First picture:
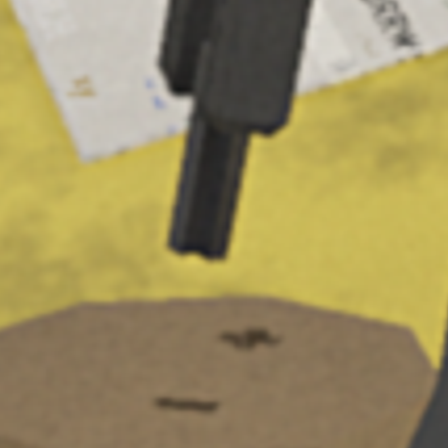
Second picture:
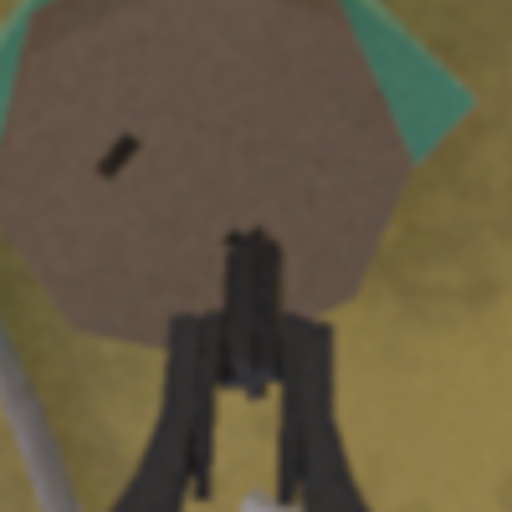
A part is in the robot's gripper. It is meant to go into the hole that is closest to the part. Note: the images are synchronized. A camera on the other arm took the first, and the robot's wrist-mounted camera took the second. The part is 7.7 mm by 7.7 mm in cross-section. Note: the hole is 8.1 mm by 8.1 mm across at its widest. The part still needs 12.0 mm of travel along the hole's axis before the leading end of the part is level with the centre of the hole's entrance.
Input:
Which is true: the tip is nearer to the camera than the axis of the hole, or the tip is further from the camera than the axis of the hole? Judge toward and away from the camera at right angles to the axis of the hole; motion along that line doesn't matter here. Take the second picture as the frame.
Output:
nearer
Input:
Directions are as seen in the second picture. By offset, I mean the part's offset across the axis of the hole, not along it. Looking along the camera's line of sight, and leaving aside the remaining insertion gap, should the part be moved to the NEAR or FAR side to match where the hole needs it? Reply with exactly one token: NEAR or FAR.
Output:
FAR
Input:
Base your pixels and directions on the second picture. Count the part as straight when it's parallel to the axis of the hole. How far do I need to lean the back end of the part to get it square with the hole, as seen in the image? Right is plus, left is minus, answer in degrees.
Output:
9°
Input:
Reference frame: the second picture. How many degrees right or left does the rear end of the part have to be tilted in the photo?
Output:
9° right.
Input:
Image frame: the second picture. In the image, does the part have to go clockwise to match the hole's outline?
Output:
No.
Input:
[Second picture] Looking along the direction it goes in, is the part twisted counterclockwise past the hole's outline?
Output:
No.
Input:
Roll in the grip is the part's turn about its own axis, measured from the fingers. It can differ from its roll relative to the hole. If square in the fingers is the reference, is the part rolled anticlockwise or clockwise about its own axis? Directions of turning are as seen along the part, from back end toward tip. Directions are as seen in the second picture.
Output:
anticlockwise
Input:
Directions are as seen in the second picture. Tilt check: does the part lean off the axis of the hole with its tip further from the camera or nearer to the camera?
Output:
nearer
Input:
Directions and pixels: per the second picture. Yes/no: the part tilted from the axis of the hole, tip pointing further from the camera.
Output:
no
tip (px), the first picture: [197, 251]
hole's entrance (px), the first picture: [249, 338]
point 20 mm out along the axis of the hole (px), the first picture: [245, 180]
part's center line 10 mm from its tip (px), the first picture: [212, 172]
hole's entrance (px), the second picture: [248, 249]
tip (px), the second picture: [254, 251]
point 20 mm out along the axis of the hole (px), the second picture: [262, 322]
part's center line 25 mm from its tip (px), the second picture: [249, 378]
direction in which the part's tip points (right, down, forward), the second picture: [0.05, -0.72, 0.69]
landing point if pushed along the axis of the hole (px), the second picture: [246, 210]
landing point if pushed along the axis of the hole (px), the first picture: [200, 347]
